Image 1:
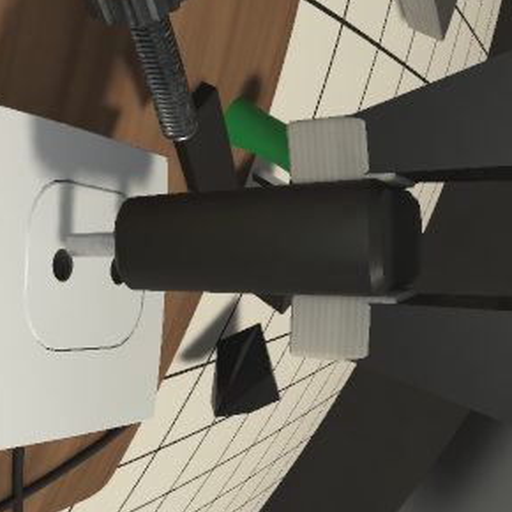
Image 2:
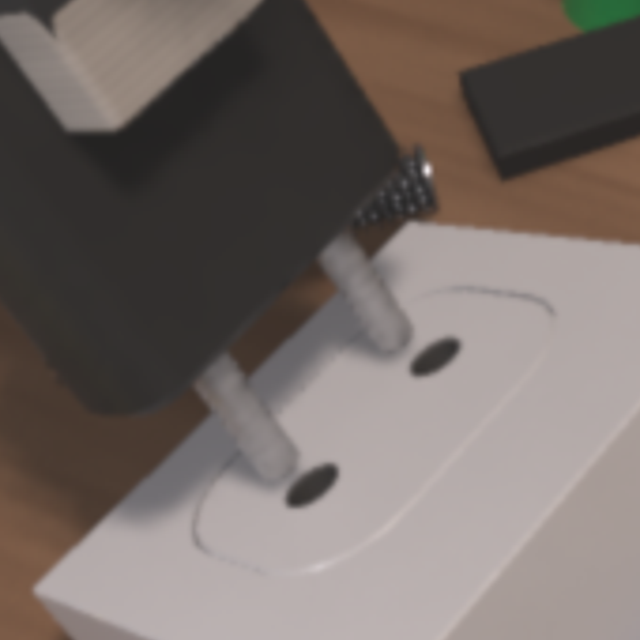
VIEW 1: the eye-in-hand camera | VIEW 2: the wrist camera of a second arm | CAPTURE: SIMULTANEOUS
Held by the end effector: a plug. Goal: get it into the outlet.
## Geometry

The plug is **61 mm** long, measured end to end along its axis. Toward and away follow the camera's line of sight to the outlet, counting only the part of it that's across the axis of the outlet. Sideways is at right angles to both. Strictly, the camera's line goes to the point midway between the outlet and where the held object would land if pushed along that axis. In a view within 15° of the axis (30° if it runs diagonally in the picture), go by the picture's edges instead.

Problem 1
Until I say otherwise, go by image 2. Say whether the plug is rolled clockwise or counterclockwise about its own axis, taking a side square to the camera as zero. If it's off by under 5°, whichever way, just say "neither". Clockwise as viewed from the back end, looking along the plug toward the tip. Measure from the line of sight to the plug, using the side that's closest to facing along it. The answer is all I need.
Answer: Counterclockwise
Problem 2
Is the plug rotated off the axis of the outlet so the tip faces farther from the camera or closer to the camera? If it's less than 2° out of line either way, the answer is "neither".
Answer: neither
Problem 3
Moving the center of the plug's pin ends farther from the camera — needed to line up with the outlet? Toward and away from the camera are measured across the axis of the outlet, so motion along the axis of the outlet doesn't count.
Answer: No
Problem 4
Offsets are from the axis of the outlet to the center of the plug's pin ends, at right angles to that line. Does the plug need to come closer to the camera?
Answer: Yes.
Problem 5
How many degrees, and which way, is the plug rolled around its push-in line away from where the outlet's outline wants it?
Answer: 5° counterclockwise.
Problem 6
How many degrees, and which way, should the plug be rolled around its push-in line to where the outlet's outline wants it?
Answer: 5° clockwise.
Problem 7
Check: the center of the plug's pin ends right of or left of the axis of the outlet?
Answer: Left
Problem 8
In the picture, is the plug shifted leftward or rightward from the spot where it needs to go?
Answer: It's shifted leftward.
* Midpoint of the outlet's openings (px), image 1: [92, 267]
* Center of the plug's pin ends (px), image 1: [99, 244]
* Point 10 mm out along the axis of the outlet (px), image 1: [133, 268]
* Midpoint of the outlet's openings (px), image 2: [375, 419]
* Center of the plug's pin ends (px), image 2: [343, 402]
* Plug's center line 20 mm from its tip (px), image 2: [240, 258]
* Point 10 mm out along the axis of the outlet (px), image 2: [326, 348]
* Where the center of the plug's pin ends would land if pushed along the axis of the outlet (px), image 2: [350, 413]
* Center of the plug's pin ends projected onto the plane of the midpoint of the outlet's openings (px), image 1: [93, 244]
